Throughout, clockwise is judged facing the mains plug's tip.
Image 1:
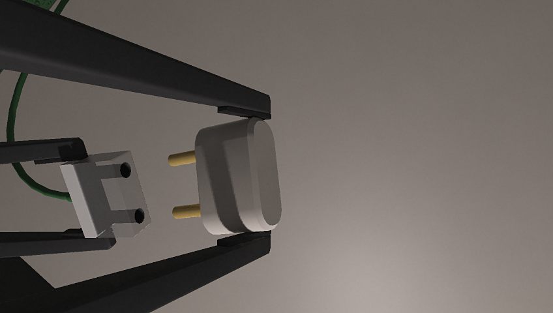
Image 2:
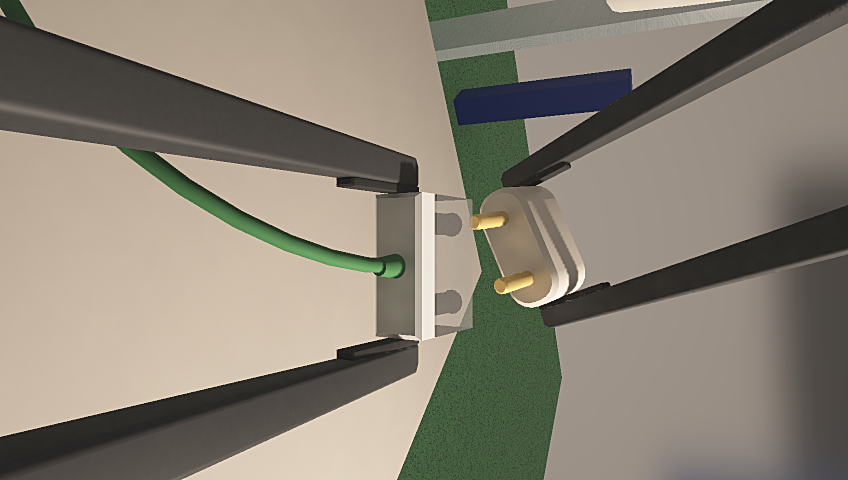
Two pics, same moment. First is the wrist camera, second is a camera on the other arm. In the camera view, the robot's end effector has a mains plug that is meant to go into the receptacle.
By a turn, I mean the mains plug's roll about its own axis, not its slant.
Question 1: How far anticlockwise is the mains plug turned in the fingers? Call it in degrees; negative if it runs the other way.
2

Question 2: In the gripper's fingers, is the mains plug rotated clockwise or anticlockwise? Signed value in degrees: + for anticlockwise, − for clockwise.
2

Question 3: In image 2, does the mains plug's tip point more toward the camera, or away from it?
Toward
